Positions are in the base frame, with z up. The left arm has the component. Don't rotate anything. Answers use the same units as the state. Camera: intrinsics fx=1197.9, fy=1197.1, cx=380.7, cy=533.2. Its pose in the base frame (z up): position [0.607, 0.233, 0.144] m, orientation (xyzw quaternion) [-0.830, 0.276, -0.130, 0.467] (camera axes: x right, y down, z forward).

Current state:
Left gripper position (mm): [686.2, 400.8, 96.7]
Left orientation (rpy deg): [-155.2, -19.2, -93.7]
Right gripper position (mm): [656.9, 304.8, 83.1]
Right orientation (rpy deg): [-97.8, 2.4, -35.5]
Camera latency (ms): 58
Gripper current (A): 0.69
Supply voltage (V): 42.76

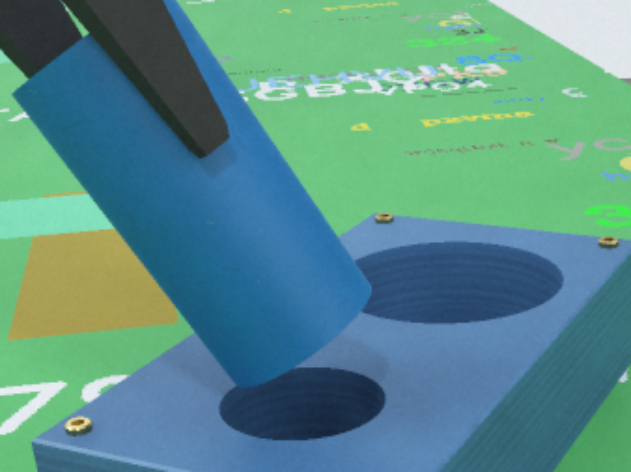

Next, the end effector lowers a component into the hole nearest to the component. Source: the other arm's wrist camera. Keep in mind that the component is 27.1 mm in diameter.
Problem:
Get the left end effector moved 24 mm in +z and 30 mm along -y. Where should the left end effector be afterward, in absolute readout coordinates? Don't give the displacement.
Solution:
[686.2, 370.8, 120.7]
